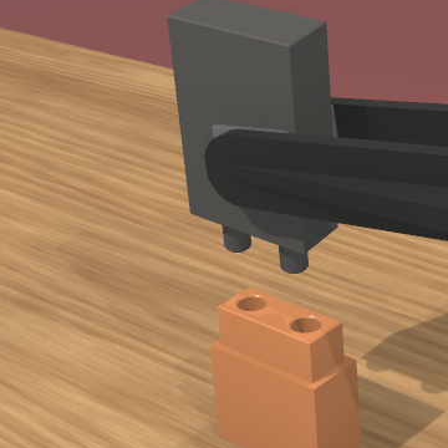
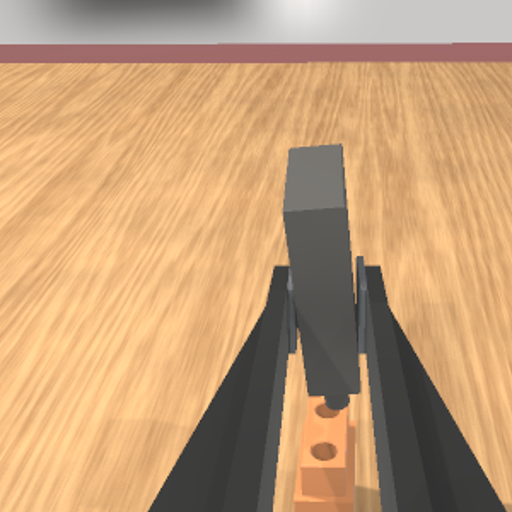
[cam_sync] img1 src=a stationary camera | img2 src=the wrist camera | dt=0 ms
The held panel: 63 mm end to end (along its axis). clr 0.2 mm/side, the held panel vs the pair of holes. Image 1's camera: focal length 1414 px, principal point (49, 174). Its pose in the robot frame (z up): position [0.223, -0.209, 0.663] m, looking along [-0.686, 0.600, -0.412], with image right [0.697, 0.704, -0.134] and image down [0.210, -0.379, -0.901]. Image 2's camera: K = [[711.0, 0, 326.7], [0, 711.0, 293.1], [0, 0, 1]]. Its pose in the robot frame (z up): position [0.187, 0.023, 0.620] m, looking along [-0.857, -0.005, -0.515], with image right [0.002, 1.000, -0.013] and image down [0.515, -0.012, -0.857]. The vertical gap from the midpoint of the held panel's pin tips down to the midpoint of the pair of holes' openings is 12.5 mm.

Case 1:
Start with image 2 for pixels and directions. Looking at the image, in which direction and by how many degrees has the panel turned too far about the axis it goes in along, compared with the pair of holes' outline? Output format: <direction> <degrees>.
counterclockwise 3

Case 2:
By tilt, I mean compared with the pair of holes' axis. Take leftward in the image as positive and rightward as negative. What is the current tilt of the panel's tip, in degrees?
-4°

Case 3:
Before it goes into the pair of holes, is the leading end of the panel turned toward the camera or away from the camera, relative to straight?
away

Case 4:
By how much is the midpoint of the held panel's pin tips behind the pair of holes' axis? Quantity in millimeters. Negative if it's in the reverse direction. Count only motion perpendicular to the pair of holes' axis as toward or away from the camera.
5.1

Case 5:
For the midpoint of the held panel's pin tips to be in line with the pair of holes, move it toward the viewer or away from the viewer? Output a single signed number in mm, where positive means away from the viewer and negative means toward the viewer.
-5.1

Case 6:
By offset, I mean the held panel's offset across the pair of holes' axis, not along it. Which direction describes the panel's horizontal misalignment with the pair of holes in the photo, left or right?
Right

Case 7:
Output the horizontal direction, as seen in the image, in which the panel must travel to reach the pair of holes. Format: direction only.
left

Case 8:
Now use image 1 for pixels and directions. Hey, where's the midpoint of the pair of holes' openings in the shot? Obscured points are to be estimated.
(278, 313)

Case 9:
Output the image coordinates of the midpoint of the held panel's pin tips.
(265, 256)

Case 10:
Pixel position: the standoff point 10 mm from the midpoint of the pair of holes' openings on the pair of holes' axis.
(275, 277)

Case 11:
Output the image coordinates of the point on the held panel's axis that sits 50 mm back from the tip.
(249, 71)

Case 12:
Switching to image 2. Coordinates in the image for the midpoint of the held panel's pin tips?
(337, 382)

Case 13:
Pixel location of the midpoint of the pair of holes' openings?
(326, 429)

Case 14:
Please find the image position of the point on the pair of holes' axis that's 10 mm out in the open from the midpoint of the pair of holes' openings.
(325, 401)

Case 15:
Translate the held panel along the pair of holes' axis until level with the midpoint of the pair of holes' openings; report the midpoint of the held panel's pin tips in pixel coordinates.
(337, 417)

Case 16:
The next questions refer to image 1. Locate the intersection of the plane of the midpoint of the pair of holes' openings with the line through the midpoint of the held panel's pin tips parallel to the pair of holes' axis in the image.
(269, 301)
